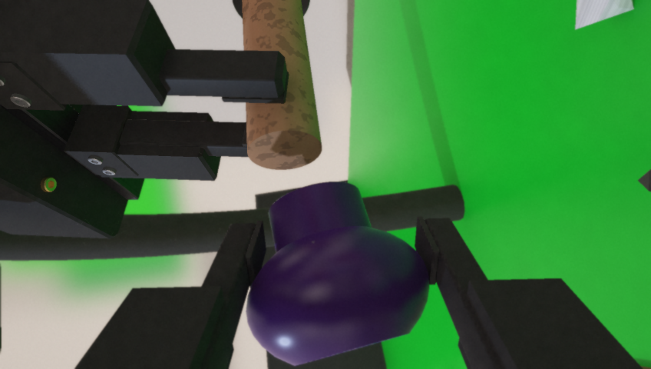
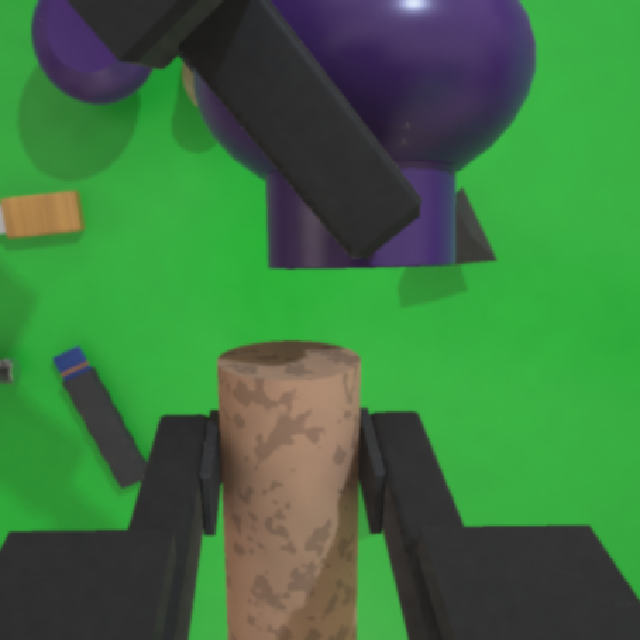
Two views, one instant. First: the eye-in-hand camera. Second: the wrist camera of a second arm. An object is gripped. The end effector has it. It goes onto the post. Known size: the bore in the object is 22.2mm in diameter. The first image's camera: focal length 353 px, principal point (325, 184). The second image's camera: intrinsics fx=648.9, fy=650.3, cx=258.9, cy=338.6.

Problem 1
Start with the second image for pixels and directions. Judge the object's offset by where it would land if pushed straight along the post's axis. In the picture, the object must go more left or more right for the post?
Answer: More left

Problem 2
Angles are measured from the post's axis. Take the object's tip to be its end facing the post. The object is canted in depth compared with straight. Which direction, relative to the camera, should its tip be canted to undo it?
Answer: Away from the camera

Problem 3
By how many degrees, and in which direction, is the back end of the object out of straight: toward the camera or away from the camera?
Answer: 7°, away from the camera

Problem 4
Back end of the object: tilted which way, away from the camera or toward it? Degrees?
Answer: Away from the camera, 7°

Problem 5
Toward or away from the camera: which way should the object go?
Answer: Toward the camera
